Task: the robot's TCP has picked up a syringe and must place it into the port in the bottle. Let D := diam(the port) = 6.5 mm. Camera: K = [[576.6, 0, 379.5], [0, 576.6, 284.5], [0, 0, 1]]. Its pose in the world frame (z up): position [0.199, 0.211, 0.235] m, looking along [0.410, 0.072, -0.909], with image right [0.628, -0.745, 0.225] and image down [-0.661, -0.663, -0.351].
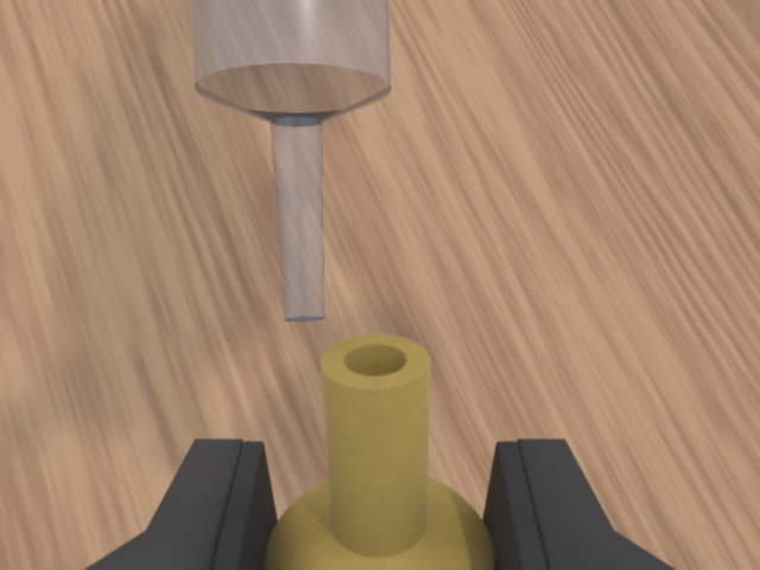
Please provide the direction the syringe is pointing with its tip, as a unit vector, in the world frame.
[-0.61, -0.68, -0.42]
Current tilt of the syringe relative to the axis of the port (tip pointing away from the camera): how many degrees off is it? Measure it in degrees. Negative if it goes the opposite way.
-18
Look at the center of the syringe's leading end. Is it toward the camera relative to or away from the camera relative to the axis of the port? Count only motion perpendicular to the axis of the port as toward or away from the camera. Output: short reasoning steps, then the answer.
Tip at (304, 319), port at (375, 359)
Gap along the axis ≈ 3.5 mm
Pushed straight in, it lands at (306, 348)
Its miss has a component of 14.8 px away from the camera
Scale that way ≈ 4.64 px/mm
Offset = 14.8 / 4.64 = 3.2 mm
Answer: away
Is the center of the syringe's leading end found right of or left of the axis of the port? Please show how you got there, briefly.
Tip at (304, 319), port at (375, 359)
Gap along the axis ≈ 3.5 mm
Pushed straight in, it lands at (306, 348)
Its miss has a component of 68.1 px left
Scale that way ≈ 9.52 px/mm
Offset = 68.1 / 9.52 = 7.2 mm
Answer: left
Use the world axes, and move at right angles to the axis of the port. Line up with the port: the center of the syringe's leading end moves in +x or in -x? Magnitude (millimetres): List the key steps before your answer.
Move right ≈ 7.2 mm, along [0.69, -0.70, 0.17]
Move away from the camera ≈ -3.2 mm, along [0.57, 0.38, -0.72]
x: 7.2 × 0.69 + -3.2 × 0.57 = 3.1 mm
Answer: +x, 3.1 mm
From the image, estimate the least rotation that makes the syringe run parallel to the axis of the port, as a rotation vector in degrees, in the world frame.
[12, -13, 4]
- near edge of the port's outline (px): (377, 376)
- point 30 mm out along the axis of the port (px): (368, 44)
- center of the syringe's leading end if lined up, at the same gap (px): (374, 328)
